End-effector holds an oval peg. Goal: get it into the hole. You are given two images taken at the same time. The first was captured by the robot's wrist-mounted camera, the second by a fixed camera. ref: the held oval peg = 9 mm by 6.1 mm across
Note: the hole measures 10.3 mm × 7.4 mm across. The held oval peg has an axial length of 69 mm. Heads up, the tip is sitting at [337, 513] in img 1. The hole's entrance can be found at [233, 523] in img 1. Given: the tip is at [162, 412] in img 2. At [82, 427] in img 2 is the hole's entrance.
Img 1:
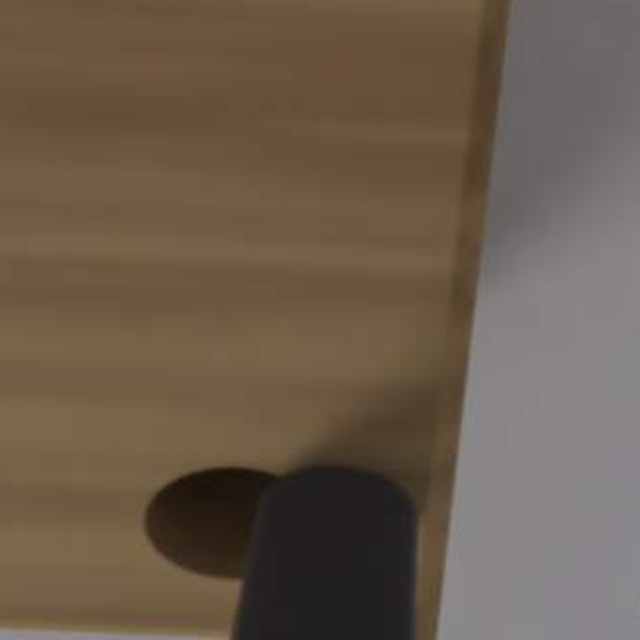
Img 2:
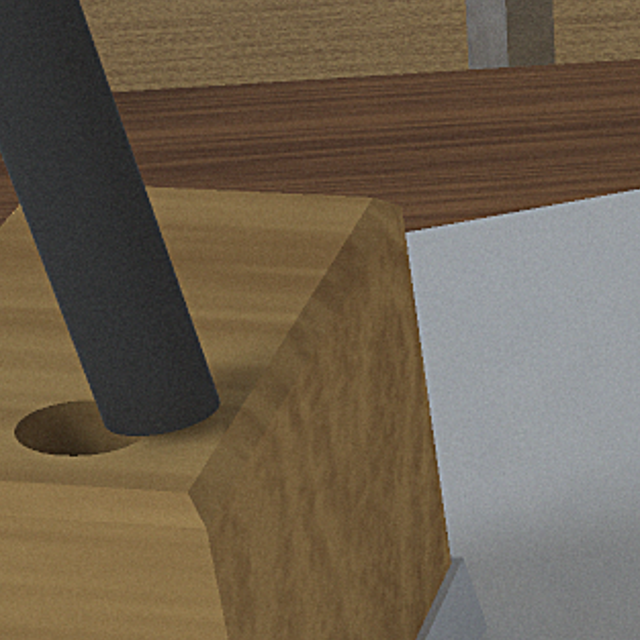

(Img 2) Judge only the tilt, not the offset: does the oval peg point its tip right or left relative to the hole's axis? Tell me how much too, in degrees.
Right, 7.3°
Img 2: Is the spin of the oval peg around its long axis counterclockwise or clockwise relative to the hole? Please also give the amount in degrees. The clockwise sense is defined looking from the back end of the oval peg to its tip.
Counterclockwise, 2.8°
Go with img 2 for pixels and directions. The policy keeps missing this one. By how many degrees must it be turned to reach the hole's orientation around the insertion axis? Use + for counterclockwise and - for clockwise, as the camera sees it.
-2.8°
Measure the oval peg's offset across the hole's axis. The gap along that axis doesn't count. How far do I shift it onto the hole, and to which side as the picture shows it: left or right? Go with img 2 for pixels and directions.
6 mm to the left
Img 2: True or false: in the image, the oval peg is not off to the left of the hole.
True
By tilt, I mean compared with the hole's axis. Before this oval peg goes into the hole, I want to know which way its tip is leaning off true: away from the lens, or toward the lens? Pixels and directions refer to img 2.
Toward the lens
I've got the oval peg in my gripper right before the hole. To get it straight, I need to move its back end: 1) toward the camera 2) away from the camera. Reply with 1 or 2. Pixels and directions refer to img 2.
1
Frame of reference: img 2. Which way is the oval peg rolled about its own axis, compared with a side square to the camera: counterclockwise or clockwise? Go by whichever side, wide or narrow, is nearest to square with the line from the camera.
Clockwise
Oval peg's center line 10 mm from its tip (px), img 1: [325, 619]
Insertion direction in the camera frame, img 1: [0.00, -0.33, 0.94]
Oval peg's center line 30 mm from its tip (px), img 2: [30, 52]
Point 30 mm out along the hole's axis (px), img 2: [2, 65]
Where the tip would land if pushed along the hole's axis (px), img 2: [163, 421]
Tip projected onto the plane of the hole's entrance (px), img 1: [336, 505]
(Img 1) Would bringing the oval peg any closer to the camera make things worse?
Yes
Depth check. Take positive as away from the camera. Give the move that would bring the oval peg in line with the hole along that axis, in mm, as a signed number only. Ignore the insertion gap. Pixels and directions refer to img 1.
+1
